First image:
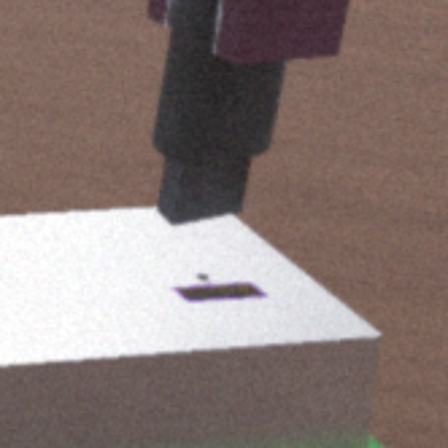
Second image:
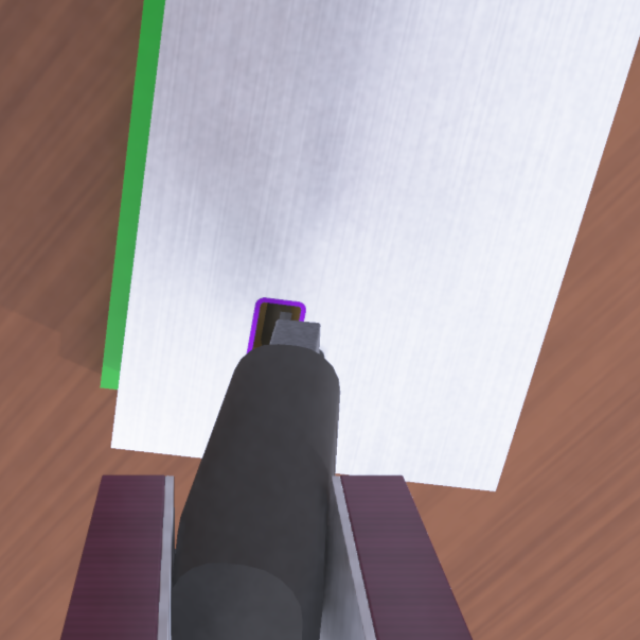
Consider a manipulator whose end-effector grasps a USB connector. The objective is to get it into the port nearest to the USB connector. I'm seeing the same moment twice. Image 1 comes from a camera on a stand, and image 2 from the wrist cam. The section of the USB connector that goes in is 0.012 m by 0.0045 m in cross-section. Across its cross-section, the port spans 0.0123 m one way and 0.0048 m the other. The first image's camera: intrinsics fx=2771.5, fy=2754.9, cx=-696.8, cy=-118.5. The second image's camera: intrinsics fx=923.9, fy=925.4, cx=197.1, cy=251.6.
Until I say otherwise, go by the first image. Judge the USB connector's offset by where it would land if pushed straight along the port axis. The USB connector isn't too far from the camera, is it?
No, it isn't.
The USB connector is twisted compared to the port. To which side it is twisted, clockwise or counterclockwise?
Counterclockwise
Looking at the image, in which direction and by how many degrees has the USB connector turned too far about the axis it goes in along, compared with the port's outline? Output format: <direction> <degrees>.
counterclockwise 8
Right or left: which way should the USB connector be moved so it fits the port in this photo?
right
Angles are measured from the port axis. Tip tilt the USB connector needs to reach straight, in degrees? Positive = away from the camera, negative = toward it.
-12°
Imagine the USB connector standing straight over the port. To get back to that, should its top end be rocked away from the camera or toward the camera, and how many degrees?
Away from the camera, 12 degrees.
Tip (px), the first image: (198, 213)
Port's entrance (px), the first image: (219, 292)
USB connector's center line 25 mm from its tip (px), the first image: (224, 70)
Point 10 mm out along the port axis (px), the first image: (226, 230)
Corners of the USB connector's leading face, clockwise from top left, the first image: (154, 212), (224, 197), (242, 214), (171, 229)
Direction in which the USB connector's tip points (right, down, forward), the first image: [0.00, 0.88, 0.48]
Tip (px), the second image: (296, 373)
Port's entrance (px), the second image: (272, 350)
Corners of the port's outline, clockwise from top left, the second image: (260, 301), (301, 306), (283, 397), (244, 393)
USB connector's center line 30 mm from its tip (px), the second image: (258, 549)
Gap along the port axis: 13 mm
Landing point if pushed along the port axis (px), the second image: (285, 318)
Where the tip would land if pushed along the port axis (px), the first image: (189, 291)
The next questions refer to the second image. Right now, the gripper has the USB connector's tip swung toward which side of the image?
Right
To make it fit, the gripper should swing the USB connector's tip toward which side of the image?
Left
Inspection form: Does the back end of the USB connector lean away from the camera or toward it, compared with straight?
The back end leans 7° toward the camera.
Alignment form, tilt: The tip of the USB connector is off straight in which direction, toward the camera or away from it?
The tip is off straight by 7° away from the camera.
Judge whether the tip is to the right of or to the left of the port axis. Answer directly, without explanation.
Right
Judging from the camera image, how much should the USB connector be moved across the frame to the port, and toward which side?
2 mm toward the left
